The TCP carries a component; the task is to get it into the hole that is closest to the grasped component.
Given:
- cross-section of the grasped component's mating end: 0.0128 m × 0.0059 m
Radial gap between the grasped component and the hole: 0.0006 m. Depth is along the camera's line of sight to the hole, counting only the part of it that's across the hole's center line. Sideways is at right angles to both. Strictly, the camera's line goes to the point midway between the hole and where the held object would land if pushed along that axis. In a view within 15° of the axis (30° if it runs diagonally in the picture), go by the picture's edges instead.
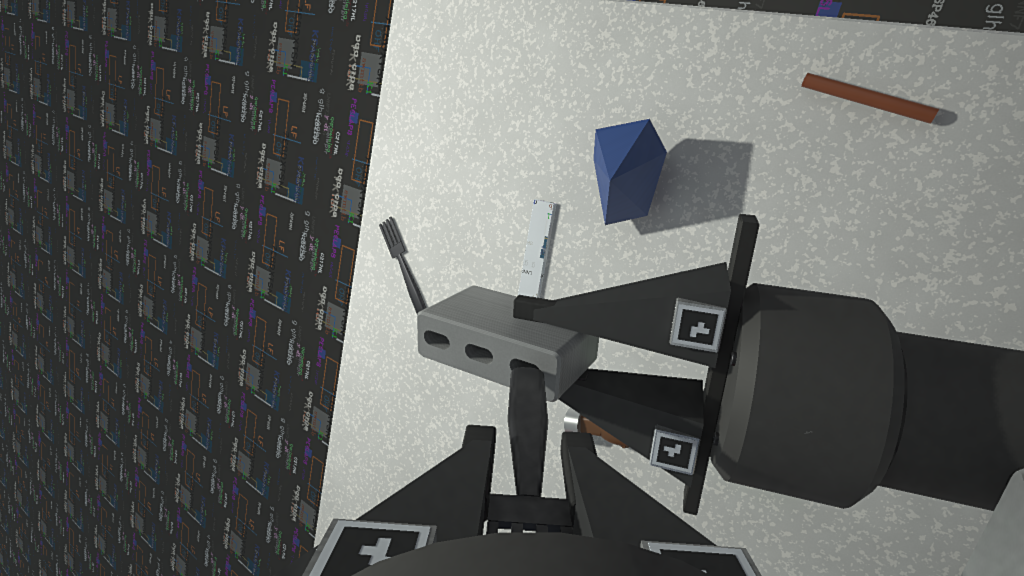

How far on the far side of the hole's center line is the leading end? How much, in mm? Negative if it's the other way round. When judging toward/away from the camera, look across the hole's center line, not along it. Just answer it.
-1.8
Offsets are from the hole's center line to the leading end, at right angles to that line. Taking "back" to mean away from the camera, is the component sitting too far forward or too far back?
too far forward
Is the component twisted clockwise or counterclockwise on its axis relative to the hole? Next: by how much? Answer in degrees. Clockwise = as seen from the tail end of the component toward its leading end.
counterclockwise, 1°
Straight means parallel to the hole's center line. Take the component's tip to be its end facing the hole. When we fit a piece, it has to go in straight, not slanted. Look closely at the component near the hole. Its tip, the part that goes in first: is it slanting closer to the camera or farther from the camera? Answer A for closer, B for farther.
B
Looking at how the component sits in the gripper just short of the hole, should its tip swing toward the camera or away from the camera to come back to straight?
Its tip should swing 26° toward the camera.
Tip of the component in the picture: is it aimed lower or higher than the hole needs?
higher
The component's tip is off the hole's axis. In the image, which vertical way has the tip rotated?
Up
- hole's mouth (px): [524, 369]
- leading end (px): [527, 371]
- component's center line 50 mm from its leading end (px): [528, 433]
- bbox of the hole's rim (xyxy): [509, 358, 540, 380]
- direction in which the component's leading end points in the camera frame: [0.02, -0.22, 0.98]
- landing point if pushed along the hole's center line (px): [529, 369]
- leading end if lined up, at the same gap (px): [522, 371]
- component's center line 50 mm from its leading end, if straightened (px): [449, 437]
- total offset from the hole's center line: 2.3 mm
